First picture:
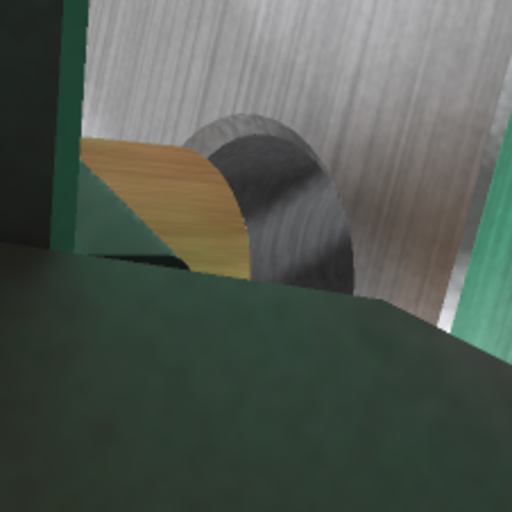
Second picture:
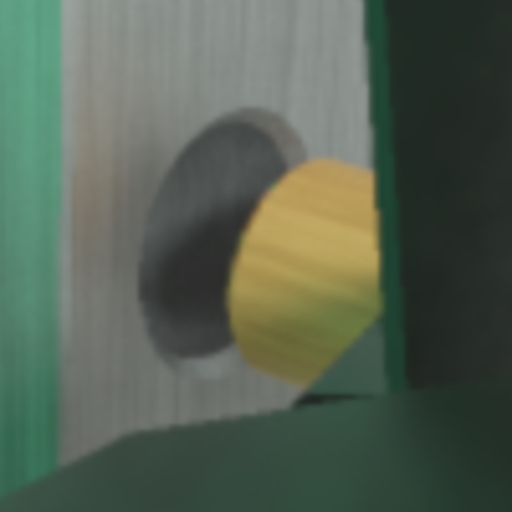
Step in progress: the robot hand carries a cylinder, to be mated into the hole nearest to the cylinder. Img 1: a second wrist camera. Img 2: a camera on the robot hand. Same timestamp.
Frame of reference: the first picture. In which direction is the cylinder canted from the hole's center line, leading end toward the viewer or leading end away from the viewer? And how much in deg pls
0°

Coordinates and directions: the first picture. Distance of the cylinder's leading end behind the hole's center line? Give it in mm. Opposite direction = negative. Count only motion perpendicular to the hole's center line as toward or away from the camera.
-1

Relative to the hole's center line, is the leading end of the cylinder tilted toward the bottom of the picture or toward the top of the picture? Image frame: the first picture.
Down

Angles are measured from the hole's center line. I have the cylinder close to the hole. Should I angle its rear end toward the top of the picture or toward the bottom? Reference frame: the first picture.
Bottom
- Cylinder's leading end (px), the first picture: (174, 277)
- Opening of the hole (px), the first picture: (238, 275)
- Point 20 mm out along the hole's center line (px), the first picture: (72, 276)
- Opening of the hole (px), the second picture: (234, 245)
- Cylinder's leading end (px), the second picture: (290, 264)
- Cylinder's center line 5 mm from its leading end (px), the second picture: (327, 276)
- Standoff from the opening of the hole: 8 mm
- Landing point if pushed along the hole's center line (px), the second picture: (231, 246)
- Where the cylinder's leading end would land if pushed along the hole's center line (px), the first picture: (242, 277)
